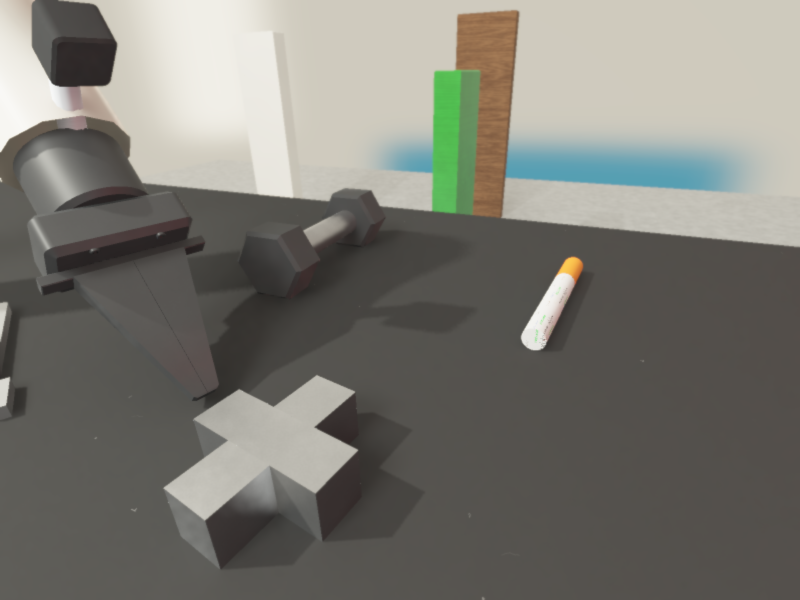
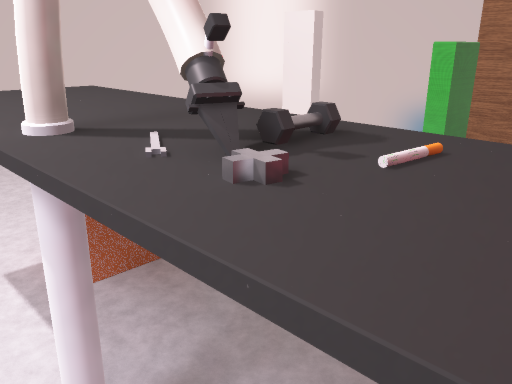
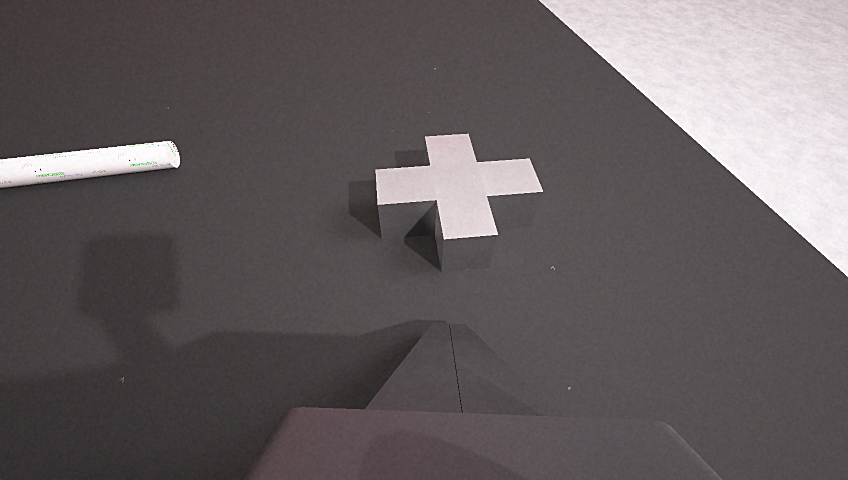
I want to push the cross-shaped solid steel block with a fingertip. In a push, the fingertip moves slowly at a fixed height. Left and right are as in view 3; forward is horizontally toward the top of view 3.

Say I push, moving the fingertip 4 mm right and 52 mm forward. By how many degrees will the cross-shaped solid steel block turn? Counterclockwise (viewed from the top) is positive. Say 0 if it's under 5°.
0

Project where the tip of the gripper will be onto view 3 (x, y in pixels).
(452, 238)

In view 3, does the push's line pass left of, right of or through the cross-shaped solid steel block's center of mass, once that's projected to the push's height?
Through it
